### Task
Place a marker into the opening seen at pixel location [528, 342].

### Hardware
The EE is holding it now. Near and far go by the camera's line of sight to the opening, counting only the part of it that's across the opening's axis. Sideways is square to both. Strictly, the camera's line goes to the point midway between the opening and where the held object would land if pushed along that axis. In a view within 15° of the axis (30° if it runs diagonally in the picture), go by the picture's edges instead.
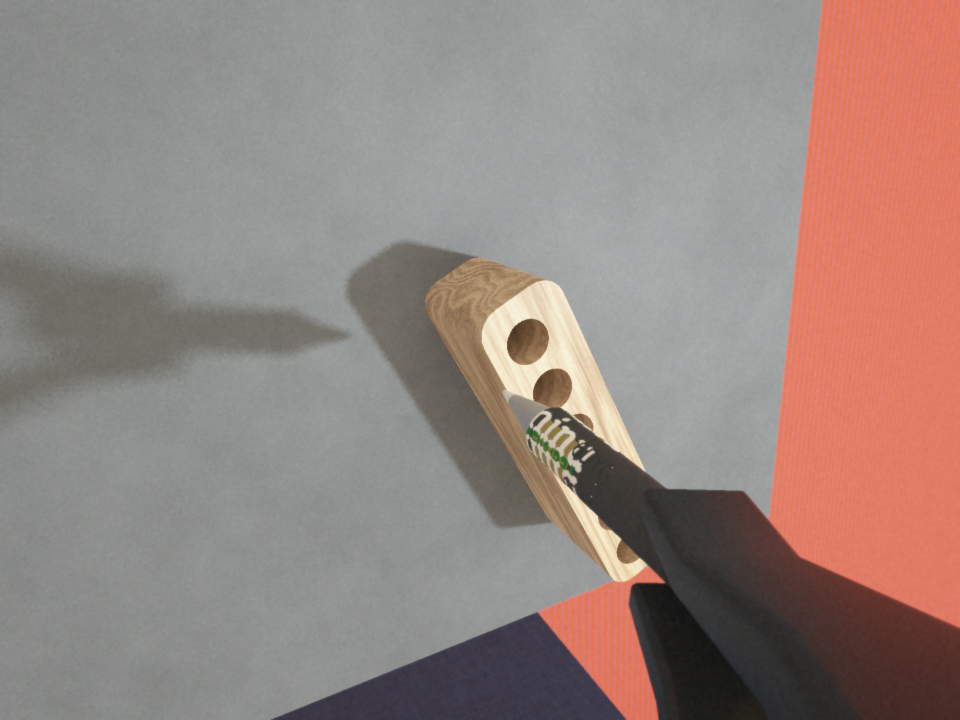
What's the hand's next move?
Swing the marker's back end 3° up in the image, pivoting on its leading end. Shift the marker 19.6 mm up in the image and 2.8 mm away from the camera. Then slide it straight in.
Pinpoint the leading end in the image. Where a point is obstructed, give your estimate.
[504, 392]
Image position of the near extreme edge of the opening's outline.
[510, 331]
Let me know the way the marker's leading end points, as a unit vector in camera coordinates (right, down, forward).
[-0.38, -0.32, 0.86]
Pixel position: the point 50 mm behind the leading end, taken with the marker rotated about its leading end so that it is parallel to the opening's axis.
[586, 449]
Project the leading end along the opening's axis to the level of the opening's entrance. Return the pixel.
[494, 385]
